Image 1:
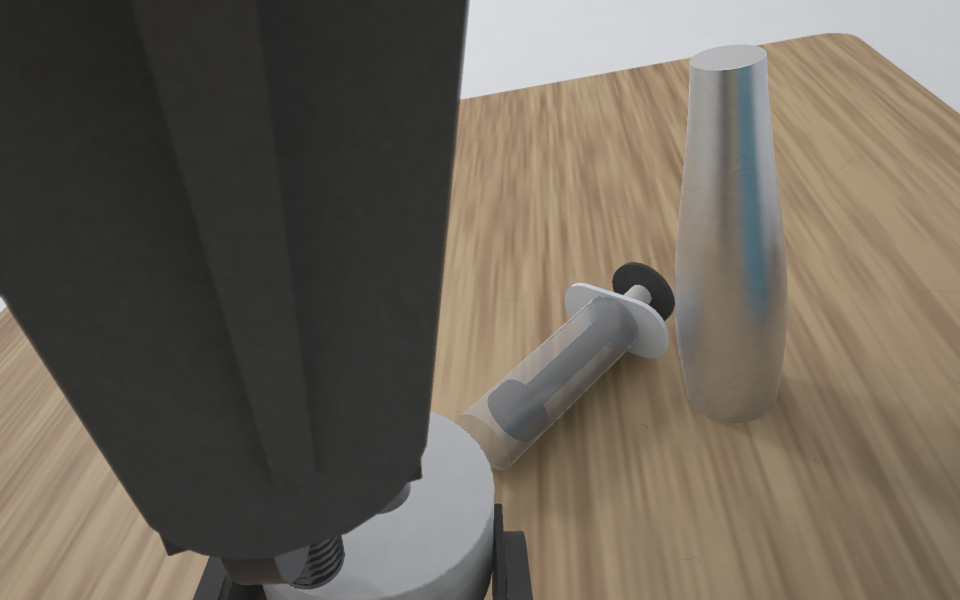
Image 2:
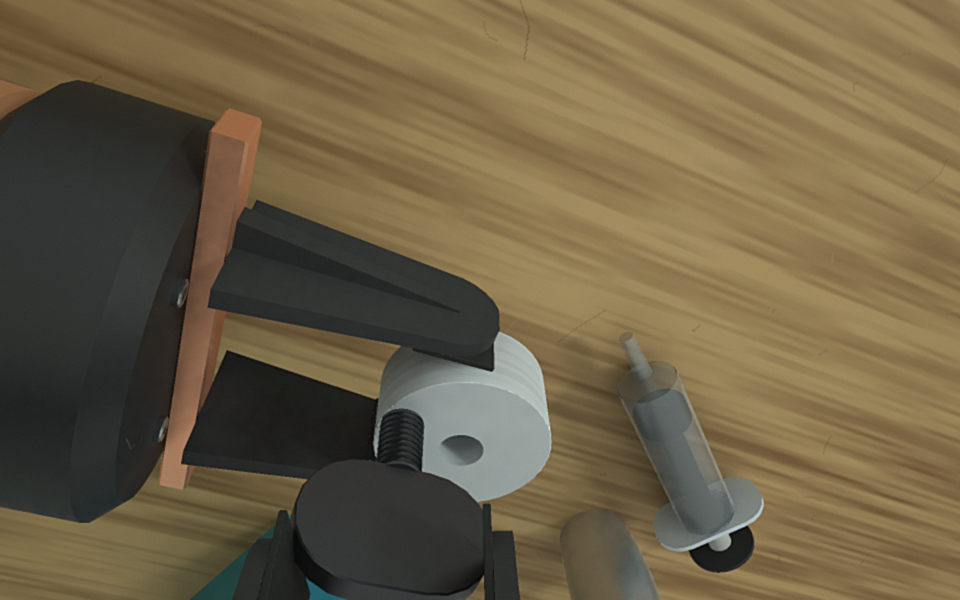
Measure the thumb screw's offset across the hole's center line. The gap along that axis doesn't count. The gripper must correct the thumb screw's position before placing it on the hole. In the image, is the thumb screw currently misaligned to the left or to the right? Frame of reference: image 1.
To the left
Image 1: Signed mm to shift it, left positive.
-10 mm
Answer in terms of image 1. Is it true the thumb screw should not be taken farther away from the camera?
No
